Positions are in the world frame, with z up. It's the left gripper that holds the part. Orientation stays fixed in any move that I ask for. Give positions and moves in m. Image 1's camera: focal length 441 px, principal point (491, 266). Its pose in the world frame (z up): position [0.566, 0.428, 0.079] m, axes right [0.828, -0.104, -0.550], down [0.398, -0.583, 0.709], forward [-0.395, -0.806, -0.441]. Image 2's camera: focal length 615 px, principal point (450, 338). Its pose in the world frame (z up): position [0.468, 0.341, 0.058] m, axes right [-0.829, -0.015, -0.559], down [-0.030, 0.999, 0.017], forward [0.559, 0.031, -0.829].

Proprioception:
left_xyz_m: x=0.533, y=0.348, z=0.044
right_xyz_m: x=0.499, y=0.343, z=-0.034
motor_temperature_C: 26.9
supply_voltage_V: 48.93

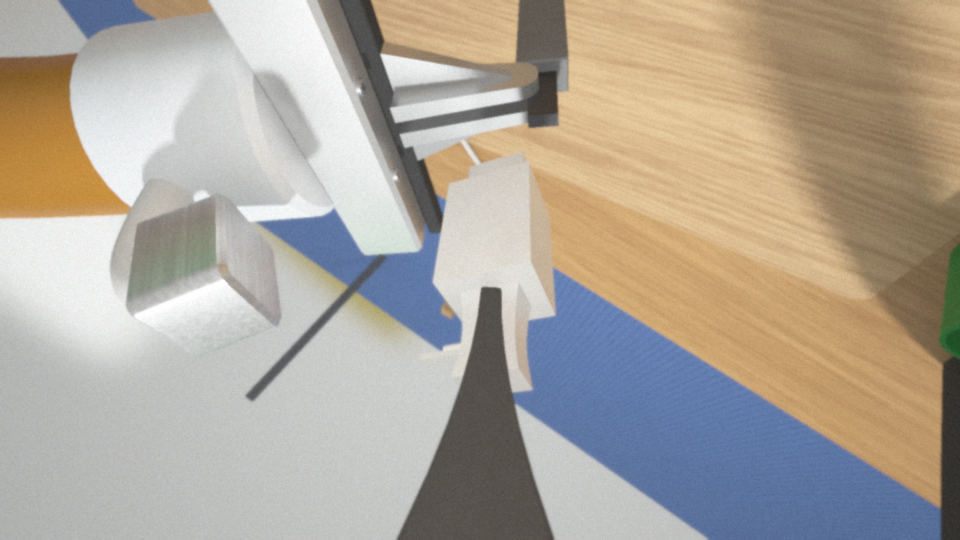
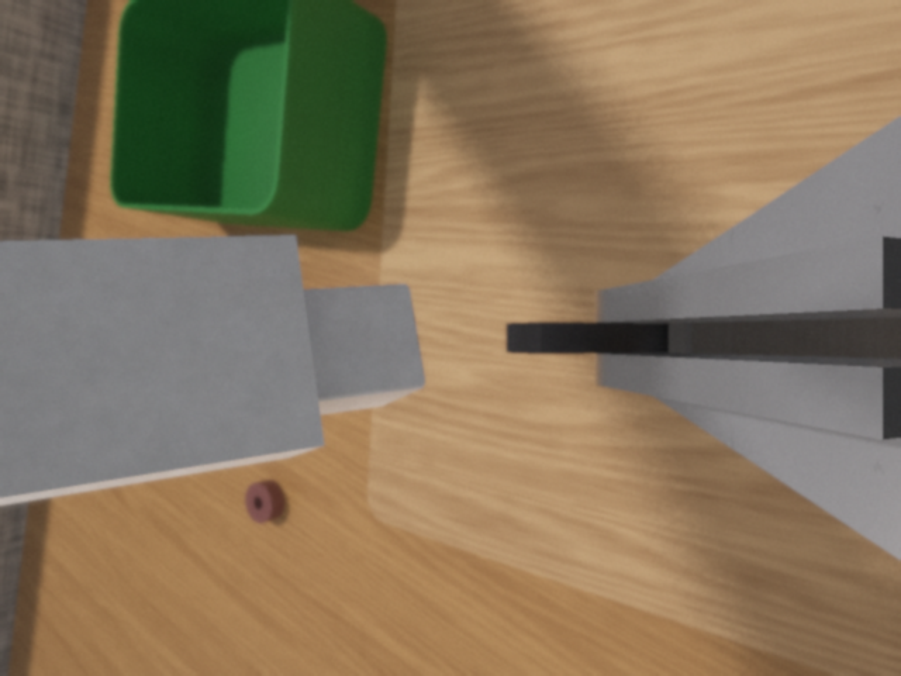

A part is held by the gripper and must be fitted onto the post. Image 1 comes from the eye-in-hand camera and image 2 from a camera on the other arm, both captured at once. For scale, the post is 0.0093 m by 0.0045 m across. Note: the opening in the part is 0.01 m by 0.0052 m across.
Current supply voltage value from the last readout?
48.93 V
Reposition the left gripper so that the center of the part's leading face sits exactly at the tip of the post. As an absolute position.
x=0.531, y=0.347, z=0.018
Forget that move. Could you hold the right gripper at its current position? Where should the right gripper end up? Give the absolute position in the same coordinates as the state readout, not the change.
x=0.499, y=0.343, z=-0.034
